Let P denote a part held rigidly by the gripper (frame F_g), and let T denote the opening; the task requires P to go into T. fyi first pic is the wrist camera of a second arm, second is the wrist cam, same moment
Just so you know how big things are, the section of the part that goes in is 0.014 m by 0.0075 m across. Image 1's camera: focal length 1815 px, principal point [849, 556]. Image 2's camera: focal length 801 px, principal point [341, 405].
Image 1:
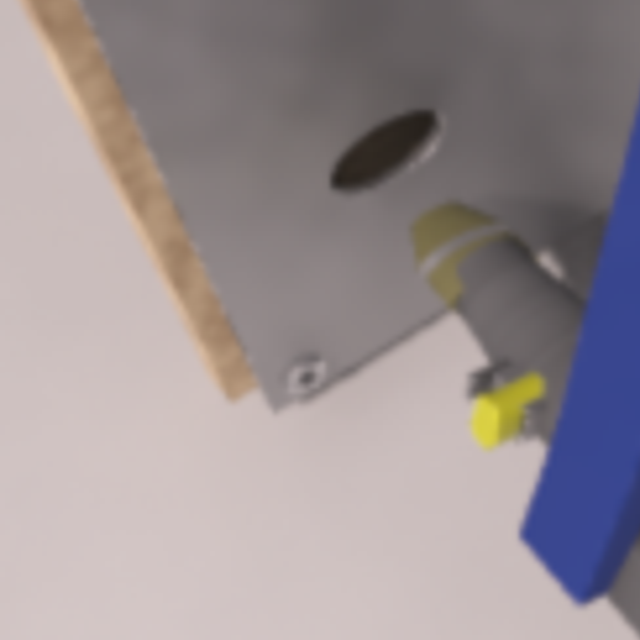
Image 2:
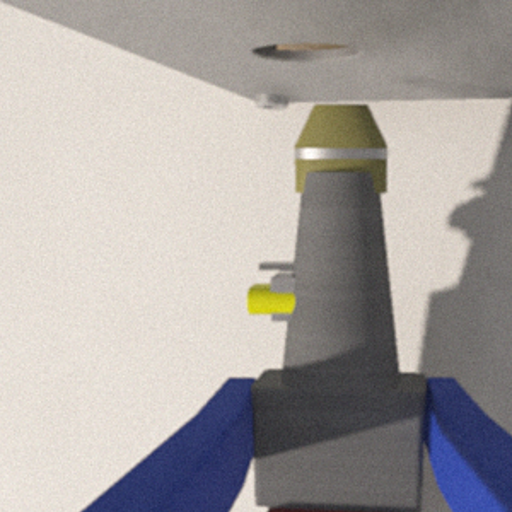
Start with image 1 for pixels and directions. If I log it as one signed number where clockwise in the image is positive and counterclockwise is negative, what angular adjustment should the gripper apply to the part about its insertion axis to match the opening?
-17°

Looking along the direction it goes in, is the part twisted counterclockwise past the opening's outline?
No.

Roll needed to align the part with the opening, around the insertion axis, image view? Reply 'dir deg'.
ccw 17

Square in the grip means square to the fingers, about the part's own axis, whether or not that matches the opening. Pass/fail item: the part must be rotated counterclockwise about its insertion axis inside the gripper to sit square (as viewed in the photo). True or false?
False

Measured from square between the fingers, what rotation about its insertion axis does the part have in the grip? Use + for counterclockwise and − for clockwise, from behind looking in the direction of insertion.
6°

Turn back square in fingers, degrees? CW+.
+6°

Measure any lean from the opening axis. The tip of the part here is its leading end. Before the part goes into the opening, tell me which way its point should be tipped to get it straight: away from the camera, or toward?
Away

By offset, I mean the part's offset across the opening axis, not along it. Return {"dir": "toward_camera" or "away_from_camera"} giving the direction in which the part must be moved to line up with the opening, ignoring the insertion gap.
{"dir": "toward_camera"}

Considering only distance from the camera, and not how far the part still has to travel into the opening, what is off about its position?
It is too far from the camera

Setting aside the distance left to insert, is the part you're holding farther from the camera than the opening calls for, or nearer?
Farther
